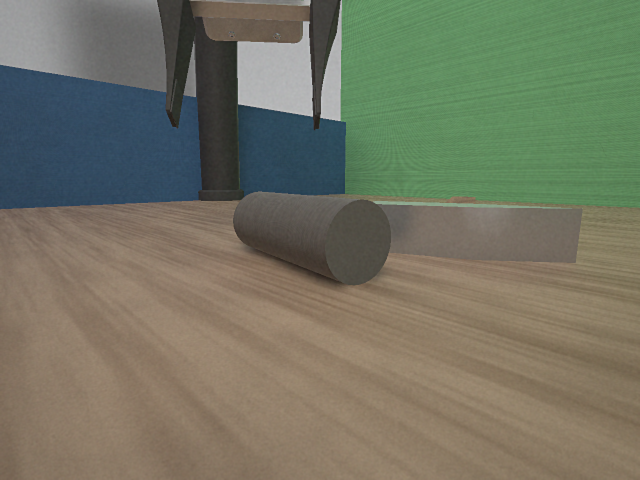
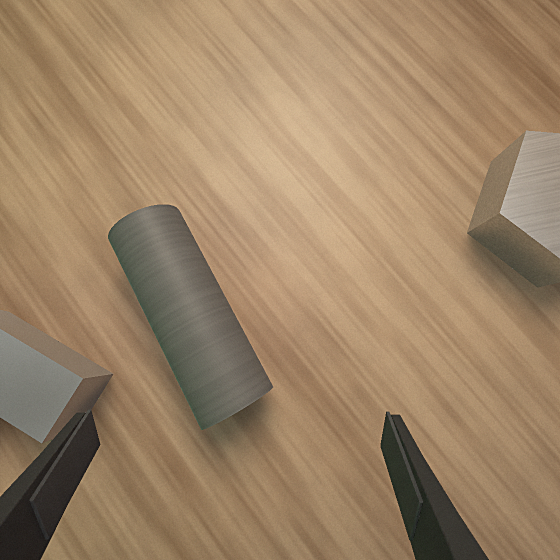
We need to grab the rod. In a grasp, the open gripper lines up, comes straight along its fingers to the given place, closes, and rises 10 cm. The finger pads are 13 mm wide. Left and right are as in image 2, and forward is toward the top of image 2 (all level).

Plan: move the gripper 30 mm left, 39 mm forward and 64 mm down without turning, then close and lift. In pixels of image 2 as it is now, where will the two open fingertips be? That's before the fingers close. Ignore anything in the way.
(106, 311) and (275, 313)

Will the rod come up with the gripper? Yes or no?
Yes

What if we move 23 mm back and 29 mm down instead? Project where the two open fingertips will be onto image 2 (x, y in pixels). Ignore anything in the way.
(130, 480) and (362, 481)

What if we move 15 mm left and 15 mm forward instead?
(48, 371) and (328, 373)

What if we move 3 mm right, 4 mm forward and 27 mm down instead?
(142, 398) and (367, 399)
